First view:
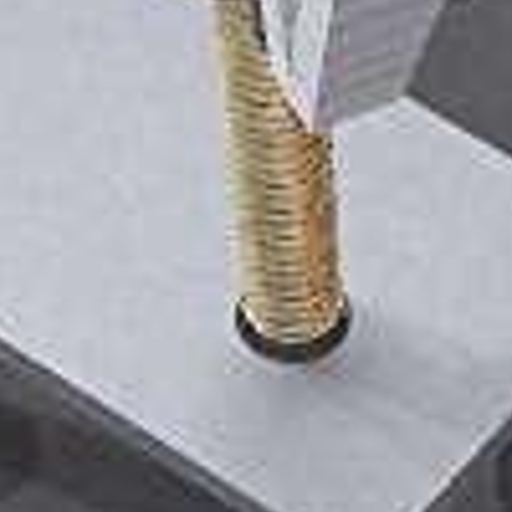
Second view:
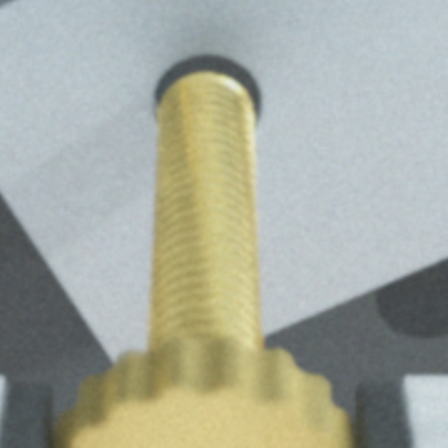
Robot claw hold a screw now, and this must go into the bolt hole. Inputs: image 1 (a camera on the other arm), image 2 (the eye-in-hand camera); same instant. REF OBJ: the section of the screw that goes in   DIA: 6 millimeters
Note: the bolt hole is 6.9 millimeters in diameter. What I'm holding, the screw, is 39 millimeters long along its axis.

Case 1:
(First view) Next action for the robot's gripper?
It's lined up and straight, so slide it straight in.
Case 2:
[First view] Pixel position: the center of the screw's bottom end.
(293, 304)
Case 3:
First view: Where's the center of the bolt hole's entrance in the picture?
(293, 316)
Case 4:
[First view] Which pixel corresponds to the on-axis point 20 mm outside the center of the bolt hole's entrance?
(275, 95)
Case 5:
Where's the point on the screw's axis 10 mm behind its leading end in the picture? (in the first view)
(284, 197)
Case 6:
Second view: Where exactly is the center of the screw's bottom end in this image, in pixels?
(205, 113)
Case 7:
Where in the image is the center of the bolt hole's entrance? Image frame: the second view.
(207, 104)
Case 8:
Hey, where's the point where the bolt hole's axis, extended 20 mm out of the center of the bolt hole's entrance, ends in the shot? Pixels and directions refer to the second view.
(207, 277)
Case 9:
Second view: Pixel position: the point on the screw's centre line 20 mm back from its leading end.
(205, 290)
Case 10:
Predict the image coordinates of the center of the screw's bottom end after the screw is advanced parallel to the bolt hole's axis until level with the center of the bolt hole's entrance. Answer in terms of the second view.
(205, 104)
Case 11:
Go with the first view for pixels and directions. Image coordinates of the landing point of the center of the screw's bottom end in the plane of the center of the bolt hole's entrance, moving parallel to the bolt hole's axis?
(294, 317)
